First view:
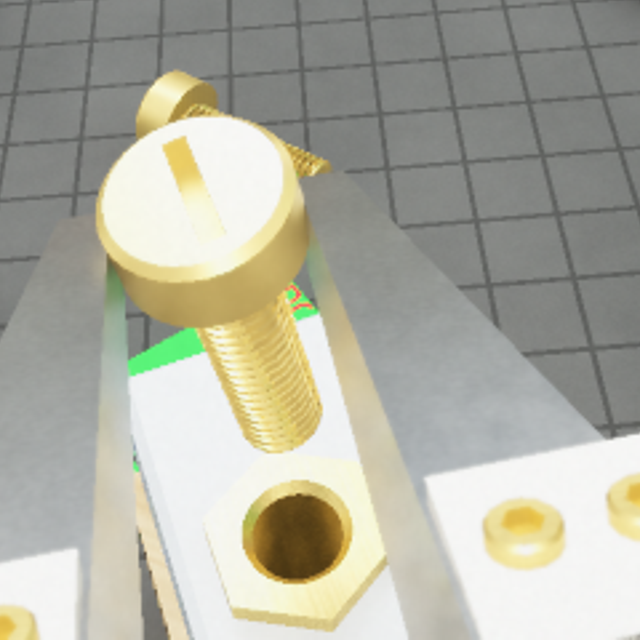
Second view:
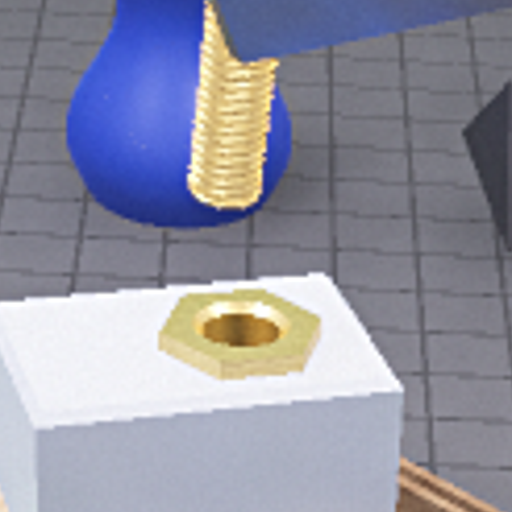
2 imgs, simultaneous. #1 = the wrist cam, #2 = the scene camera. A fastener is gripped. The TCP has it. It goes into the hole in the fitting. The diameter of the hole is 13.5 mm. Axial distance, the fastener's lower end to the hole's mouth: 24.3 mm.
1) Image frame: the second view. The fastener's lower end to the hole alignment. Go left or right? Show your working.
Lower end at (224, 190), hole at (241, 324)
Gap along the axis ≈ 24.3 mm
Pushed straight in, it lands at (222, 324)
Its miss has a component of 19.4 px left
Scale that way ≈ 5.96 px/mm
Offset = 19.4 / 5.96 = 3.3 mm
Answer: Right
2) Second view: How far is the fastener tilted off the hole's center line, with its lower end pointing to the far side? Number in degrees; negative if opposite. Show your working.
If it were straight, the fastener would be seen about 65° from end-on
It's seen about 58° from end-on
Its top leans 65 - 58 = 7° to the near side, so its lower end points to the far side
Answer: 7
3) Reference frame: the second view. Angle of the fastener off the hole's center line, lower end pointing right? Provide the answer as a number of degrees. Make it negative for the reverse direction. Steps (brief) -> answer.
Lower end at (224, 190)
20 mm back along its center line: (236, 80)
If it were straight, that would be at (225, 72)
The difference has a component of 11.0 px right
At about 6.39 px/mm, that's 11.0 / 6.39 = 1.7 mm
Its top leans asin(1.7 / 20) = 5° that way, so its lower end points left
Answer: -5
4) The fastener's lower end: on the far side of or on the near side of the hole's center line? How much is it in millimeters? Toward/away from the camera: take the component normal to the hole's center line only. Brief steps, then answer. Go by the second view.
The second view: lower end at (224, 190), hole at (241, 324)
The first view: lower end at (281, 414), hole at (297, 530)
Let g be the gap along the axis, d the offset away from the second view's camera, and s the offset to the right in the second view
s ≈ -3.2 mm
In the second view it looks 21.4 mm out along the axis: 0.89 g + 0.46 d = 21.4
In the first view it looks -0.1 mm across the axis (right is positive): 1.0 d - 0.06 s = -0.1
Solving: g = 24.2 mm, d = -0.3 mm
Answer: 0.3 mm to the near side
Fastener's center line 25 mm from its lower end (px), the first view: (242, 316)
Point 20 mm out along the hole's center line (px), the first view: (287, 453)
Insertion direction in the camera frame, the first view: [0.05, 0.77, 0.63]
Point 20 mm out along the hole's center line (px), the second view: (243, 214)
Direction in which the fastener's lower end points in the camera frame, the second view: [-0.18, 0.69, 0.70]
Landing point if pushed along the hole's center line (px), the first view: (293, 510)
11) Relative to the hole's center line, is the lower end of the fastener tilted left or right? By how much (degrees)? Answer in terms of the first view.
7° right
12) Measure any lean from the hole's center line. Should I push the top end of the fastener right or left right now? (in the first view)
Right
